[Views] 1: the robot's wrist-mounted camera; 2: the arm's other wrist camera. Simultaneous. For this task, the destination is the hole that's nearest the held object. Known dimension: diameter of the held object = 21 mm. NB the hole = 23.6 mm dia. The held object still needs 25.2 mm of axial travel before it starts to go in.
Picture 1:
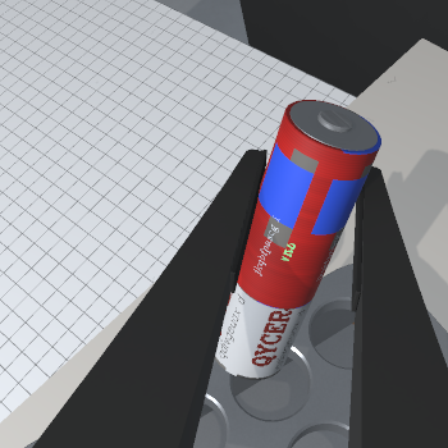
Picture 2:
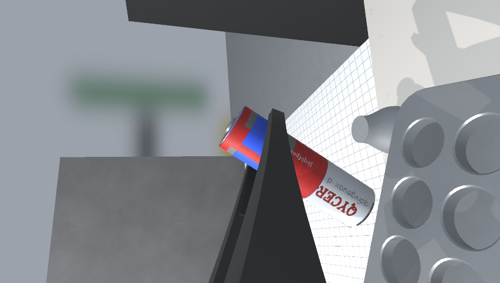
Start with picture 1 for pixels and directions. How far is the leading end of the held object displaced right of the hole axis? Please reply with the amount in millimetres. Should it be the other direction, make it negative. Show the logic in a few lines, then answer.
Tip at [247, 347], hole at [271, 379]
Gap along the axis ≈ 25.2 mm
Pushed straight in, it lands at [245, 384]
Its miss has a component of 25.0 px left
Scale that way ≈ 3.34 px/mm
Offset = 25.0 / 3.34 = 7.5 mm
Answer: -7.5
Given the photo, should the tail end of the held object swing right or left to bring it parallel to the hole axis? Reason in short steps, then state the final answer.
Tip at [247, 347]
50 mm back along its center line: [304, 200]
If it were straight, that would be at [254, 242]
The difference has a component of 46.8 px right
At about 4.7 px/mm, that's 46.8 / 4.7 = 10.0 mm
Its tail end leans asin(10.0 / 50) = 12° that way, so its tip points left
Answer: Left
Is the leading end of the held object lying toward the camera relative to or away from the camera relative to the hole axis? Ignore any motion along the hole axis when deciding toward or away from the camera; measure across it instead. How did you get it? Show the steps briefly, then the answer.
Picture 1: tip at [247, 347], hole at [271, 379]
Picture 2: tip at [358, 207], hole at [409, 201]
Let g be the gap along the axis, d the offset away from picture 1's camera, and s the offset to the right in picture 1
s ≈ -7.5 mm
In picture 1 it looks 7.0 mm out along the axis: 0.37 g + 0.93 d + 0.05 s = 7.0
In picture 2 it looks 20.0 mm out along the axis: 0.71 g + 0.54 d - 0.46 s = 20.0
Solving: g = 24.8 mm, d = -1.9 mm
Answer: Toward
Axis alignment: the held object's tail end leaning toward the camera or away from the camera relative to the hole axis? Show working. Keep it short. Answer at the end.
Tip at [247, 347]
50 mm back along its center line: [304, 200]
If it were straight, that would be at [254, 242]
The difference has a component of 55.2 px away from the camera
At about 3.79 px/mm, that's 55.2 / 3.79 = 14.6 mm
Its tail end leans asin(14.6 / 50) = 17° that way, so its tip points toward the camera
Answer: Away
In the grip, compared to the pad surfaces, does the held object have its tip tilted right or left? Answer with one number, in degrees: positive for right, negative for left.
-11
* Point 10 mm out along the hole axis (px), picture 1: [273, 365]
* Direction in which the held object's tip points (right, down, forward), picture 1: [-0.28, 0.80, 0.52]
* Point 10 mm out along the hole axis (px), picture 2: [392, 198]
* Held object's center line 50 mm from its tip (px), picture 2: [269, 150]
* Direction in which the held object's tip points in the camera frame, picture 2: [0.84, 0.53, 0.14]
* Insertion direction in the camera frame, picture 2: [0.94, 0.22, 0.27]
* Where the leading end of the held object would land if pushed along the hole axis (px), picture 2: [402, 215]
